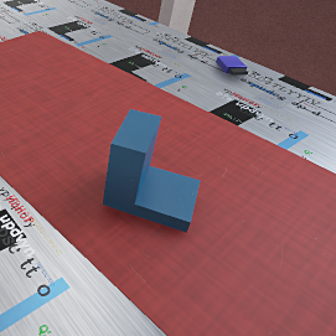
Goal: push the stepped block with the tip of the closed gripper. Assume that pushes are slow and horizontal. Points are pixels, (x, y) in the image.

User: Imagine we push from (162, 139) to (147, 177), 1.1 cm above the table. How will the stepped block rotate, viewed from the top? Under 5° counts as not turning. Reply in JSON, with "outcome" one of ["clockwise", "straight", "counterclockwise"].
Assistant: {"outcome": "clockwise"}
